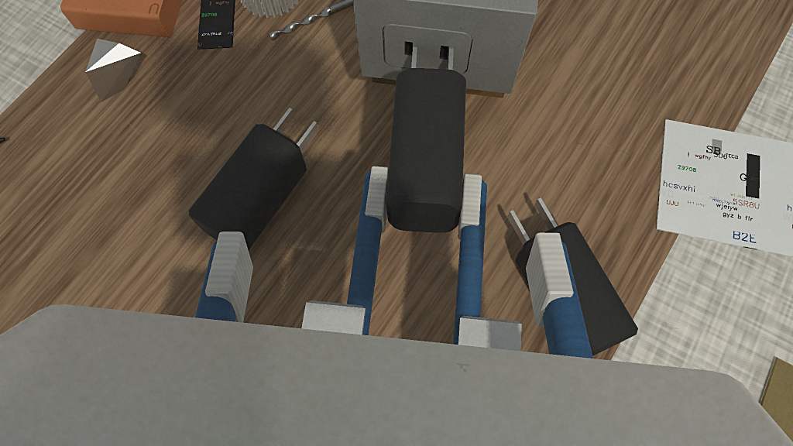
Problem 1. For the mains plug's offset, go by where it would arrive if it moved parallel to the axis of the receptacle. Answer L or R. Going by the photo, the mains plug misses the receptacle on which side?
R
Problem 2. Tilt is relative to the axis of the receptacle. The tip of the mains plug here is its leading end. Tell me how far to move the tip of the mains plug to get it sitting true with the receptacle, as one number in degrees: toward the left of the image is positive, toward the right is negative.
-4°
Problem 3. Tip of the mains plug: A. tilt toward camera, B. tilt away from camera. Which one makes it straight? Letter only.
A
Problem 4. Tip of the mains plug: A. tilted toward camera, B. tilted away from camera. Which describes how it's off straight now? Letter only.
B
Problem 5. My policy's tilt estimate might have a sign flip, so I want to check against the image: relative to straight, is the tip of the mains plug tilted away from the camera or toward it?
The tip is tilted away from the camera.
